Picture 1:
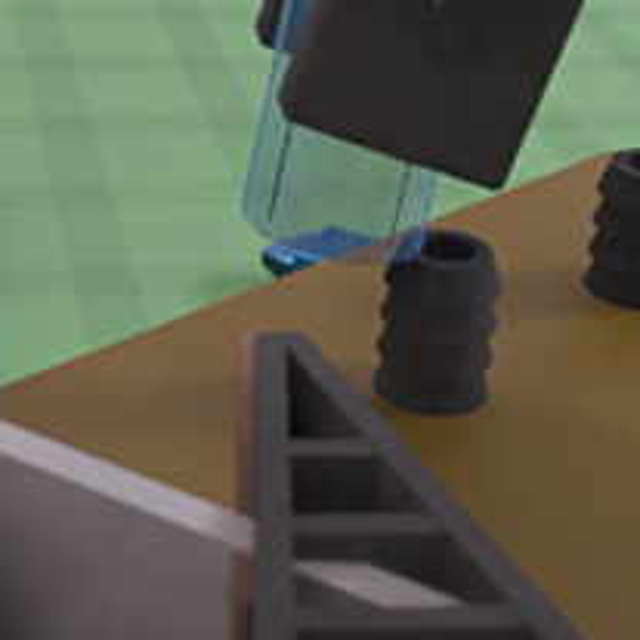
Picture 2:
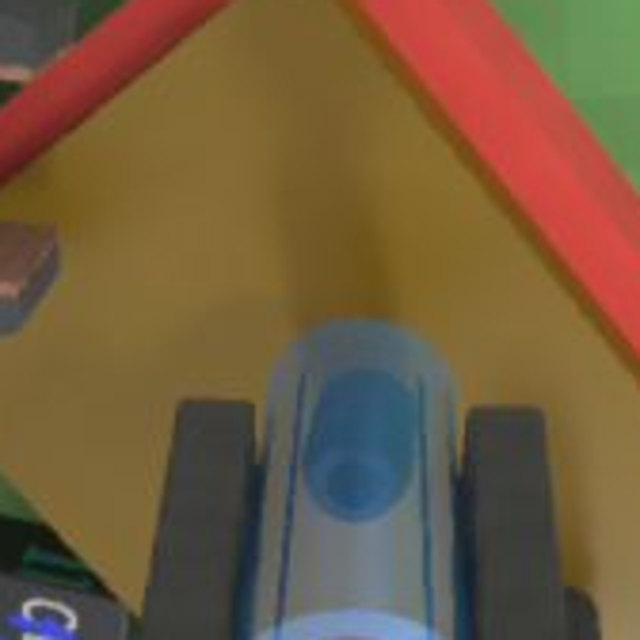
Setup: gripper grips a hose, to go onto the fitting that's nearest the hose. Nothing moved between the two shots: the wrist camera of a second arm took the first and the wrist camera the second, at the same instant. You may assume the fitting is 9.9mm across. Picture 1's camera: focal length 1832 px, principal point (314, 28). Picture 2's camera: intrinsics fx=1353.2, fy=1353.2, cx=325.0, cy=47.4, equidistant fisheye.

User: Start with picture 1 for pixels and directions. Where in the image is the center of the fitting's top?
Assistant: (446, 248)

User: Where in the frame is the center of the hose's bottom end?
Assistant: (329, 228)

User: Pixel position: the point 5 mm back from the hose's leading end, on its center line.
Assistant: (343, 171)

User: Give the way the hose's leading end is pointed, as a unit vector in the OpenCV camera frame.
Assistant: [-0.21, 0.95, 0.23]

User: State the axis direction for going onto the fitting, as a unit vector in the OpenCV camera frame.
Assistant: [-0.08, 0.94, 0.32]

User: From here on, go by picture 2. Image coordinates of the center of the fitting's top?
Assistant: (353, 485)

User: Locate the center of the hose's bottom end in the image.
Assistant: (361, 392)

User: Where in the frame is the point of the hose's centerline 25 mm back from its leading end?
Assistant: (354, 606)

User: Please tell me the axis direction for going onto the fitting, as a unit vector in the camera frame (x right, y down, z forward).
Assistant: [0.11, -0.22, 0.97]

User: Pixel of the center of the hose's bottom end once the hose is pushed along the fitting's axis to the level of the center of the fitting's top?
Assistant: (362, 385)

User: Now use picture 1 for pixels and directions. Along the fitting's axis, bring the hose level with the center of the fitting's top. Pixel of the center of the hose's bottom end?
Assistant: (328, 242)

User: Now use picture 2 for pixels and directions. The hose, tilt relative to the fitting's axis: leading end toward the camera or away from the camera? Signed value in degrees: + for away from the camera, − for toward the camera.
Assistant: -8

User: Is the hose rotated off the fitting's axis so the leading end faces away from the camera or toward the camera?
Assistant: Toward

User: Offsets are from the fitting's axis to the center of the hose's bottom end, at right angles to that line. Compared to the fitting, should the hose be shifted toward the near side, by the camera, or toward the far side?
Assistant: Toward the far side, 10 mm.

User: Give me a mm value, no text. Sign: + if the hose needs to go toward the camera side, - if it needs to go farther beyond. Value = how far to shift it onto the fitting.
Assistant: -10

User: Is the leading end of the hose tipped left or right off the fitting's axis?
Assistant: Left

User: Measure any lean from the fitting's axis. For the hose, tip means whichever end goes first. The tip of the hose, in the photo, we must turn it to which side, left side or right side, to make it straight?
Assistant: right

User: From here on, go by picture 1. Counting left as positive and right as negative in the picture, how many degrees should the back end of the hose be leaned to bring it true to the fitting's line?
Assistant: 7°

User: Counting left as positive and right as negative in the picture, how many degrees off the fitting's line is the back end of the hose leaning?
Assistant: -7°
